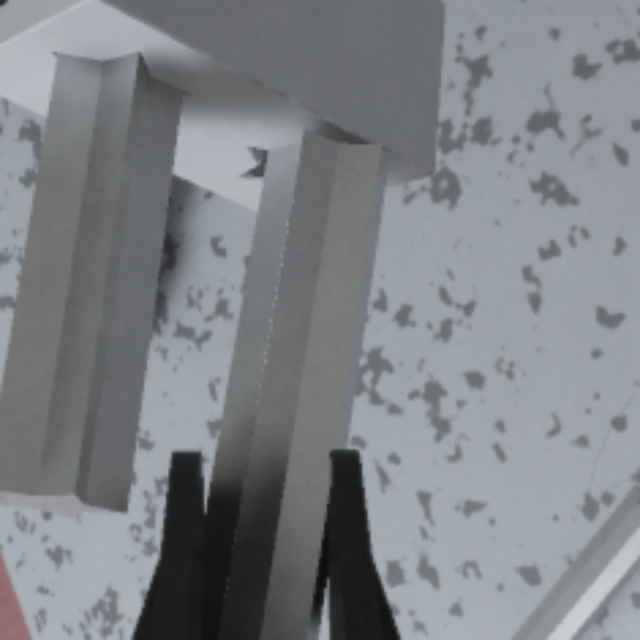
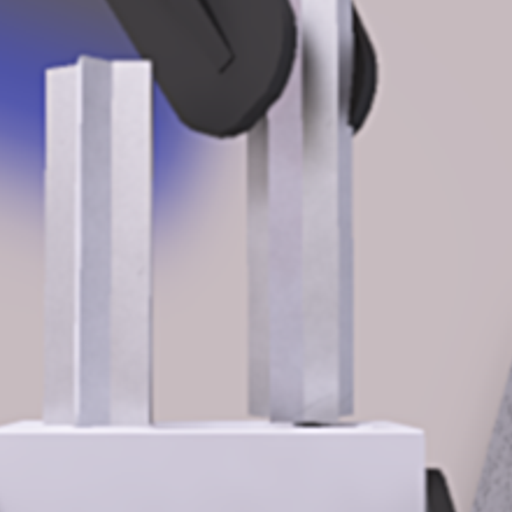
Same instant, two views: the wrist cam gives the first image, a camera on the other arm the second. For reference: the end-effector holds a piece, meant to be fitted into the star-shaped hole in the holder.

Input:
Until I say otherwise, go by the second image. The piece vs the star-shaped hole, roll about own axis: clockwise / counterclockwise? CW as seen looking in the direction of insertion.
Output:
Clockwise
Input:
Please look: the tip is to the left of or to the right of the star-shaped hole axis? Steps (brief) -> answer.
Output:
Tip at [302, 417], star-shaped hole at [321, 425]
Gap along the axis ≈ 0.8 mm
Pushed straight in, it lands at [302, 423]
Its miss has a component of 19.9 px left
Scale that way ≈ 7.7 px/mm
Offset = 19.9 / 7.7 = 2.6 mm
So: Left
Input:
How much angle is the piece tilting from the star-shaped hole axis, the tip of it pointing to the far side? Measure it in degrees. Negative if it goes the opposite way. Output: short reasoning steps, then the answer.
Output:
If it were straight, the piece would be seen about 88° from end-on
It's seen about 83° from end-on
Its back end leans 88 - 83 = 5° to the near side, so its tip points to the far side
So: 5
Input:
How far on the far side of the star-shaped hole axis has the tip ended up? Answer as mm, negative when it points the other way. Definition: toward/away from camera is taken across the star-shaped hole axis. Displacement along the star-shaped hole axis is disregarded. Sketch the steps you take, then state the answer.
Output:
The second image: tip at [302, 417], star-shaped hole at [321, 425]
The first image: tip at [332, 155], star-shaped hole at [296, 170]
Let g be the gap along the axis, d the offset away from the second image's camera, and s the offset to the right in the second image
s ≈ -2.6 mm
In the second image it looks 1.1 mm out along the axis: 1.0 g + 0.04 d = 1.1
In the first image it looks 4.0 mm across the axis (right is positive): 0.74 d + 0.67 s = 4.0
Solving: g = 0.8 mm, d = 7.8 mm
So: 7.8
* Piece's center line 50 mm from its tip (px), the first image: [261, 593]
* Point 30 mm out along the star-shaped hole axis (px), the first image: [272, 412]
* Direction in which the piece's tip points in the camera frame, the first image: [0.16, -0.95, 0.28]
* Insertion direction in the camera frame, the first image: [0.10, -0.94, 0.34]
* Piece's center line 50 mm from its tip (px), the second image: [299, 42]
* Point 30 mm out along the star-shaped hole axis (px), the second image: [320, 191]
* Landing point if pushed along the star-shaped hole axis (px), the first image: [332, 149]
